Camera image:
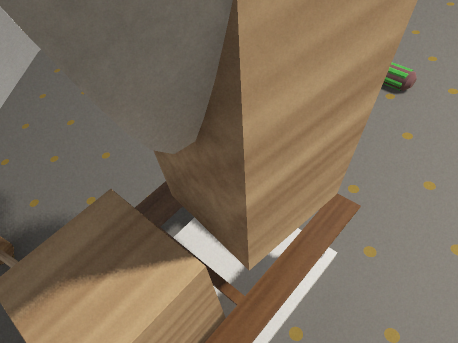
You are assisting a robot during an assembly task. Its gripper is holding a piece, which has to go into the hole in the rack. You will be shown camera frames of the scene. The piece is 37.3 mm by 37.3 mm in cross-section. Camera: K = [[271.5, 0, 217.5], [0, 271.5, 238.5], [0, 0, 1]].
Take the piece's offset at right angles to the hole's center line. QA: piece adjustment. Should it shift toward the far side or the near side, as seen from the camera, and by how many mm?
Far side, 4 mm
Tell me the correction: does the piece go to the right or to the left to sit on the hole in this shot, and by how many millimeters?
To the left, 5 millimeters
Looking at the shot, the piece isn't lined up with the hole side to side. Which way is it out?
Right
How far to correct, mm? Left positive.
5 mm
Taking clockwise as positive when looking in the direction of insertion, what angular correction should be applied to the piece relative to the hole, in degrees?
-7°
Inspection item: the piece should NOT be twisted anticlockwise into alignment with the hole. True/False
False
